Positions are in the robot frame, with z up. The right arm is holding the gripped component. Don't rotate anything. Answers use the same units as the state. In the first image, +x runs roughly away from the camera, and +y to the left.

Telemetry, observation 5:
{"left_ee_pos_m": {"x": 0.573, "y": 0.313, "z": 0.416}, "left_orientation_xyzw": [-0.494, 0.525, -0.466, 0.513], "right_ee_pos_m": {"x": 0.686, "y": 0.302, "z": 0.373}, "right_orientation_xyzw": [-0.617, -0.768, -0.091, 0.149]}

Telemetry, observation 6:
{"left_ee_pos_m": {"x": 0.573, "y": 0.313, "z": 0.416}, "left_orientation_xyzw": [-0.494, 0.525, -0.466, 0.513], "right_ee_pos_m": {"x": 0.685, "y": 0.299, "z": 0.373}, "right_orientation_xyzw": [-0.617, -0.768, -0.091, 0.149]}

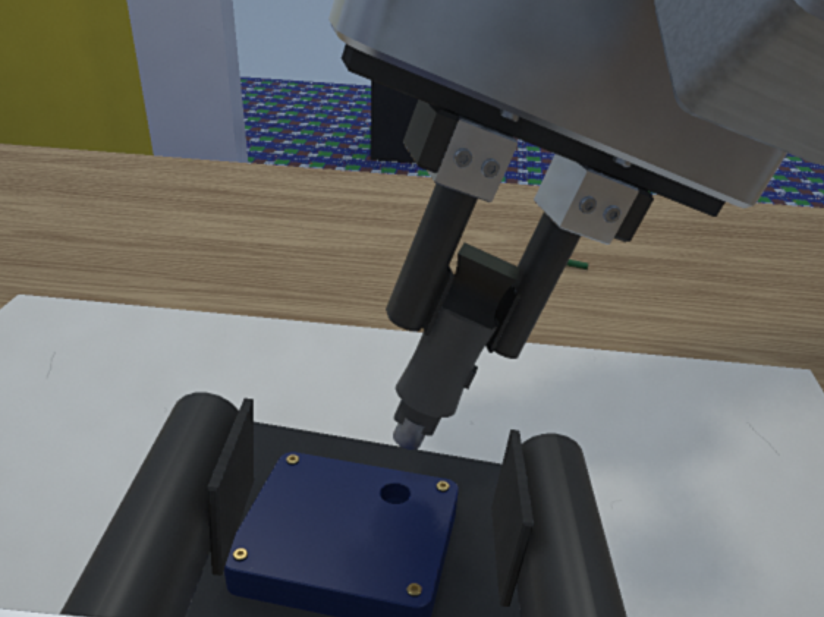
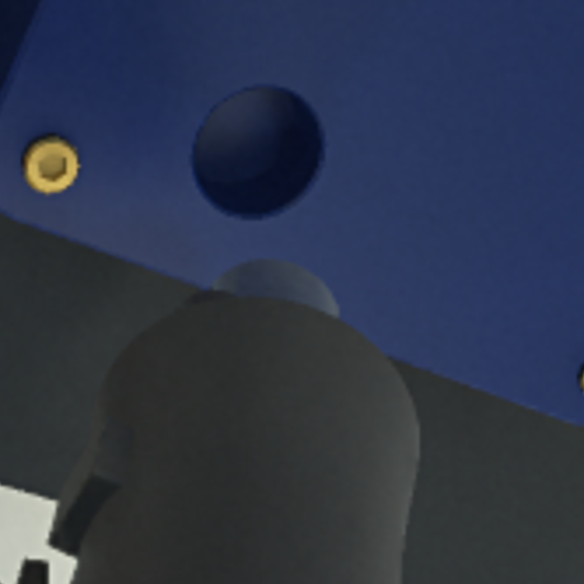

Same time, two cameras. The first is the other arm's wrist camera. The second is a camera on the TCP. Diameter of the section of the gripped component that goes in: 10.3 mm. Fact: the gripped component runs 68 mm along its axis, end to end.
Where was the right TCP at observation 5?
{"x": 0.686, "y": 0.302, "z": 0.373}
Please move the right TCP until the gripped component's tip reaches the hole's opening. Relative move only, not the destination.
{"x": -0.007, "y": 0.003, "z": -0.018}
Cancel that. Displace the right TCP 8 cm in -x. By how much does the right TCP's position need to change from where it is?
{"x": -0.080, "y": 0.000, "z": 0.000}
